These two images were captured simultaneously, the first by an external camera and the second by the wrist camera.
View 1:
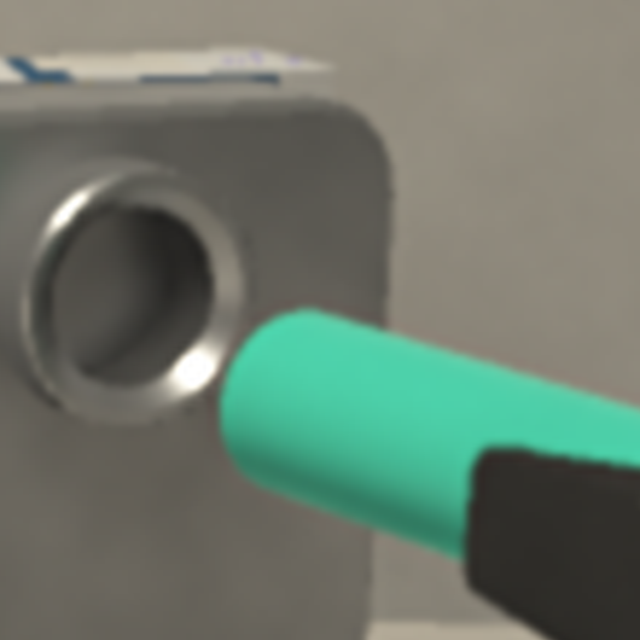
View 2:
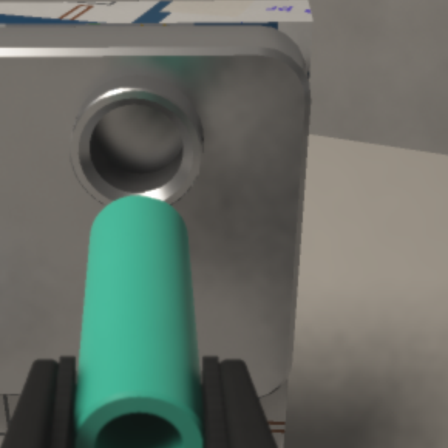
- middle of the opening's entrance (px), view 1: [143, 300]
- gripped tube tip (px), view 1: [297, 402]
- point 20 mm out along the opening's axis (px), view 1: [240, 338]
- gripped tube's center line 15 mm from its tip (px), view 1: [388, 433]
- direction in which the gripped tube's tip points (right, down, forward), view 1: [-0.49, -0.25, 0.83]
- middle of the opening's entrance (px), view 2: [135, 154]
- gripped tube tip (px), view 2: [139, 240]
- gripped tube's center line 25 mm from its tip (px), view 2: [139, 313]
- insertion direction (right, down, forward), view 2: [0.08, -0.57, 0.82]
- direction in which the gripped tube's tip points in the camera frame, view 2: [0.00, -0.56, 0.83]
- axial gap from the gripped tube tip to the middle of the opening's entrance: 26.9 mm
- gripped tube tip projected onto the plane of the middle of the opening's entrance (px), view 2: [149, 177]
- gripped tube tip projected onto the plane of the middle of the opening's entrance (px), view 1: [163, 348]

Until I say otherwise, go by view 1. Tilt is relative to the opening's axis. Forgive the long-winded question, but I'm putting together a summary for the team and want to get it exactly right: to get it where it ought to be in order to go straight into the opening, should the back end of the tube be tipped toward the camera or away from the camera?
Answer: Toward

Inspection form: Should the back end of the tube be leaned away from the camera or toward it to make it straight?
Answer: The back end should be leaned 3.9° toward the camera.

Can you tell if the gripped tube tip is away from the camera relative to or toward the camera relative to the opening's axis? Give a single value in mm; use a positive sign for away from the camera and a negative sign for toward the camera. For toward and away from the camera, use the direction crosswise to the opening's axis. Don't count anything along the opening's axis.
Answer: 4.3

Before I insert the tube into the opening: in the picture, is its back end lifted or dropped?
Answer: Lifted

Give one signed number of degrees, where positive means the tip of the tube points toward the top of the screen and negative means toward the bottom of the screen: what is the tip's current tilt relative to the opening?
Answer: -1.9
